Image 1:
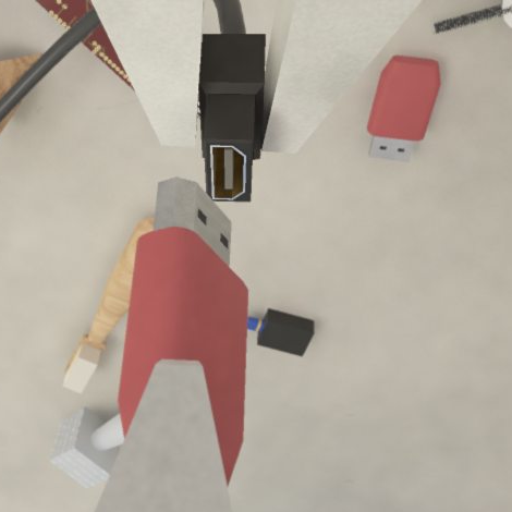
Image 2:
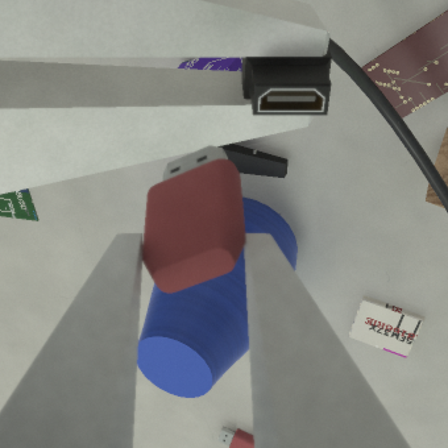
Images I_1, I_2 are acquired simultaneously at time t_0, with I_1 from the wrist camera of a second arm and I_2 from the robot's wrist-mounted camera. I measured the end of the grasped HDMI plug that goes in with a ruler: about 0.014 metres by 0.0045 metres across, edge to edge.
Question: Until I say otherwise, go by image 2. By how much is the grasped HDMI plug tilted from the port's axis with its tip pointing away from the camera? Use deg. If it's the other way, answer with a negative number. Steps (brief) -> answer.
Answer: If it were straight, the grasped HDMI plug would be seen about 32° from end-on
It's seen about 32° from end-on
Its tail end leans 32 - 32 = 0°
Final answer: 0
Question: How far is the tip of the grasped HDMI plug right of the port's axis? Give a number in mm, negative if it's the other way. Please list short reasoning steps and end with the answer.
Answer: Tip at (193, 161), port at (291, 100)
Gap along the axis ≈ 22.2 mm
Pushed straight in, it lands at (193, 110)
Its miss has a component of 98.7 px left
Scale that way ≈ 4.3 px/mm
Offset = 98.7 / 4.3 = 23.0 mm
Final answer: -23.0
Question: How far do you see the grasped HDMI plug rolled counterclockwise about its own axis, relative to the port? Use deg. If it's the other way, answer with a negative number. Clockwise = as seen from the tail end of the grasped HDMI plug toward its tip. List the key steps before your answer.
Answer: Across its tip, its midline runs from (164, 174) to (223, 149)
Matched to the port, that would run from (160, 161) to (226, 161)
So it's rolled about 26° counterclockwise
Final answer: 26
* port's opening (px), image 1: (228, 173)
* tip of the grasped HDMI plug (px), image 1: (200, 205)
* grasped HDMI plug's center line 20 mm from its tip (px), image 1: (189, 344)
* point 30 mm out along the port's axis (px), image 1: (219, 332)
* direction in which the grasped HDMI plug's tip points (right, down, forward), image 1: [0.08, -0.87, 0.49]
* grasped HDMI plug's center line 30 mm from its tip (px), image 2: (193, 251)
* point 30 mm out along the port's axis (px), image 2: (307, 171)
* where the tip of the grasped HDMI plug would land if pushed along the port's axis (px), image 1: (209, 80)
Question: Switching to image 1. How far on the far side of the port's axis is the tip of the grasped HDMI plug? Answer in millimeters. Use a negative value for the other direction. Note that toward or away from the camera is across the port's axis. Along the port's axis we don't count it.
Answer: -22.6
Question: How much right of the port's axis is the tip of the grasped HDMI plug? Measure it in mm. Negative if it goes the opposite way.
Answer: -3.9
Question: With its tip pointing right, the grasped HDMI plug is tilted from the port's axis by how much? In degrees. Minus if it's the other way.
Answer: 0
